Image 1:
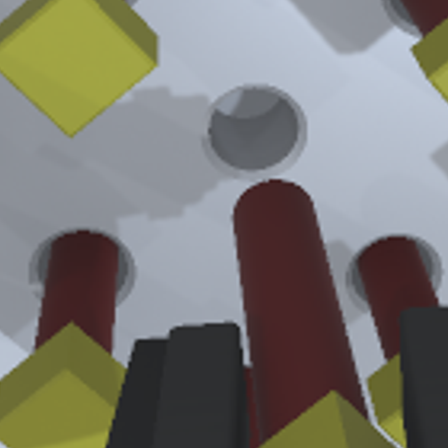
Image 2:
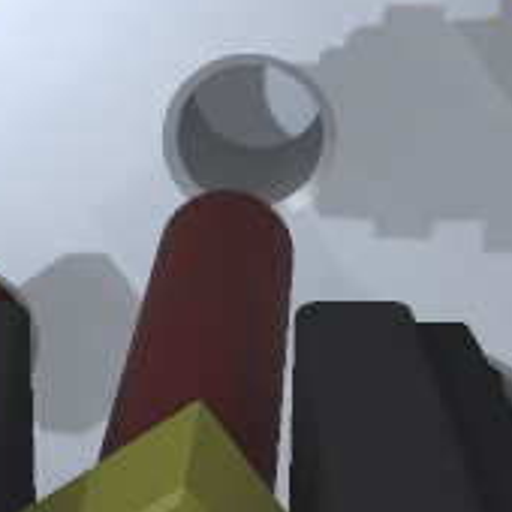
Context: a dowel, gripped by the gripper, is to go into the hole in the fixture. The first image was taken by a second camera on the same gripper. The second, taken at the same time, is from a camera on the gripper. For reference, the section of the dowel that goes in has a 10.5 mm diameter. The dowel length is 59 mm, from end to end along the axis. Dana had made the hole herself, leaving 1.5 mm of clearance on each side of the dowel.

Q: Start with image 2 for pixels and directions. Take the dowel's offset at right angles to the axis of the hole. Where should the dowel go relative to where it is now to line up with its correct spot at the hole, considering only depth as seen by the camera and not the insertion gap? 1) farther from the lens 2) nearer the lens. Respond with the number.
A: 2
